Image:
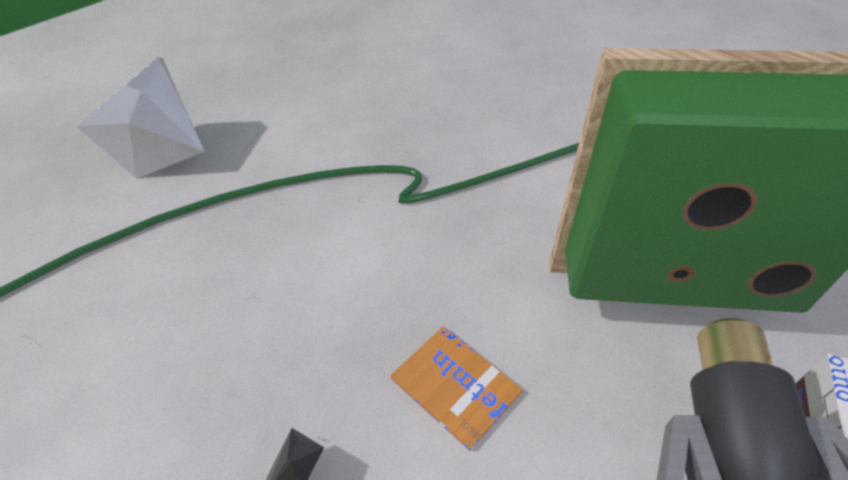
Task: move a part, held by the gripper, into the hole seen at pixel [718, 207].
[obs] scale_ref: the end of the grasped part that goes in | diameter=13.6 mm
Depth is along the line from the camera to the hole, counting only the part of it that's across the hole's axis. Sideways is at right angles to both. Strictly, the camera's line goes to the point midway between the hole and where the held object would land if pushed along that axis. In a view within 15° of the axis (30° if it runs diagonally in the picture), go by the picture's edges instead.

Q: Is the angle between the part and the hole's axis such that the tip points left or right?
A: Right
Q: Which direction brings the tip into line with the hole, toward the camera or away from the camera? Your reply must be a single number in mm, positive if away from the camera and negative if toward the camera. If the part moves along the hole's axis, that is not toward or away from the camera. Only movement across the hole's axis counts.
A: -11
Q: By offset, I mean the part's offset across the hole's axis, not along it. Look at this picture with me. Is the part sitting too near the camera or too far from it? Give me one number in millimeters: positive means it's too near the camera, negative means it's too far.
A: -11 mm
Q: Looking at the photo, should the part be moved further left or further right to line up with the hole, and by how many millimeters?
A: Further right, 7 mm
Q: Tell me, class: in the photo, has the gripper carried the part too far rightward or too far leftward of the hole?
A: It has carried it too far leftward.
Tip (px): (728, 329)
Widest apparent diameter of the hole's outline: 66 px
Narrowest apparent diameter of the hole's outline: 37 px
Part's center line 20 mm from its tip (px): (746, 410)
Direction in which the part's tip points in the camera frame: [0.19, -0.75, 0.63]
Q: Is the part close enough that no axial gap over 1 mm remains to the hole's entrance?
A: No
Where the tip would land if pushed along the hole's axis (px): (699, 242)
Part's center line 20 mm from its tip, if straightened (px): (755, 411)
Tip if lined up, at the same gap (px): (753, 297)
